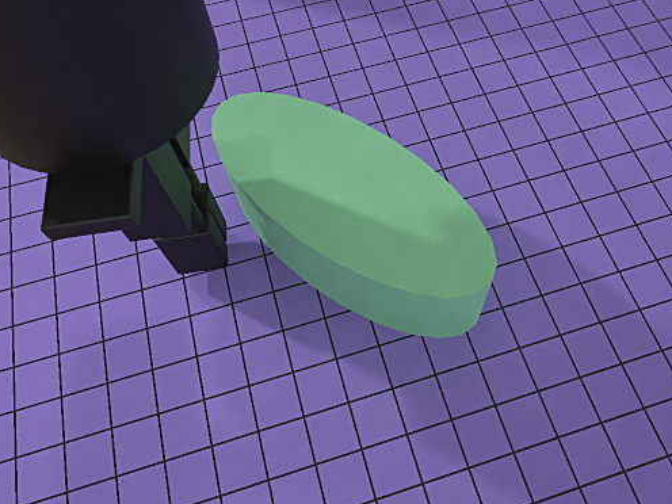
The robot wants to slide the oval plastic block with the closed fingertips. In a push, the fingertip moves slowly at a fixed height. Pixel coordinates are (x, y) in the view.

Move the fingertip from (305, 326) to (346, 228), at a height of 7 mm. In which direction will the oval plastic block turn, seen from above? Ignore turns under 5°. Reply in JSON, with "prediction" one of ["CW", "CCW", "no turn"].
{"prediction": "no turn"}
